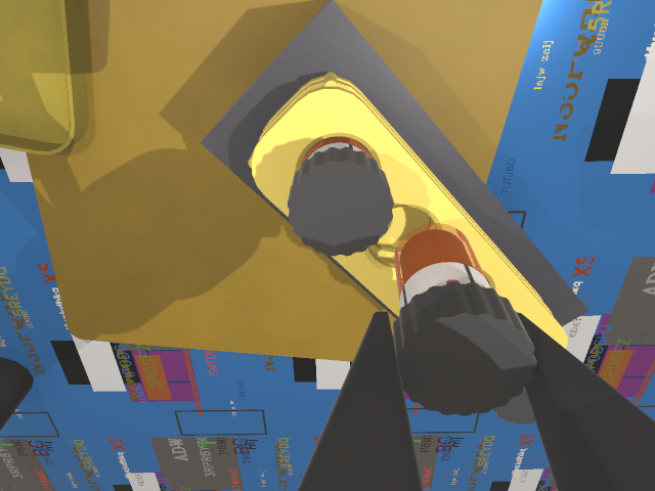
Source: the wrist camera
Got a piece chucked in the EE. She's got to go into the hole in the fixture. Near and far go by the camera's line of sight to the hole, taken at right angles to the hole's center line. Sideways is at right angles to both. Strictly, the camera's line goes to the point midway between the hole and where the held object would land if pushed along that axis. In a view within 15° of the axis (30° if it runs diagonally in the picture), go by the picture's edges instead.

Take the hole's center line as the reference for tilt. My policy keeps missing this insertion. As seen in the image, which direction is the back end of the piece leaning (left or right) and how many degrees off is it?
Left, 3 degrees

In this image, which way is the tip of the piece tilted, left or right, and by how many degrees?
Right, 3 degrees

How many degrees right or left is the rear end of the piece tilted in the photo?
3° left.

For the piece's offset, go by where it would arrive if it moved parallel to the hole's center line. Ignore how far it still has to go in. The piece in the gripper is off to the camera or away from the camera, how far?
To the camera, 3.9 mm.

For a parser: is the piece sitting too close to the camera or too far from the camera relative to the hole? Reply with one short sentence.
It is too close to the camera.

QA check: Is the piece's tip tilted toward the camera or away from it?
The tip is tilted 3° away from the camera.

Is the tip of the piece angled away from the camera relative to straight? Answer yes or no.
yes

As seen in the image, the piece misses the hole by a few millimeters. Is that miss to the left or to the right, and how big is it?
To the right, 8.8 mm

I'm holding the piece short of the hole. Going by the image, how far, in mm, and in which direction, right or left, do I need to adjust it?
8.8 mm, left

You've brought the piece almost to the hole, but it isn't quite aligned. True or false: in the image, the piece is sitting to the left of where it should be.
False
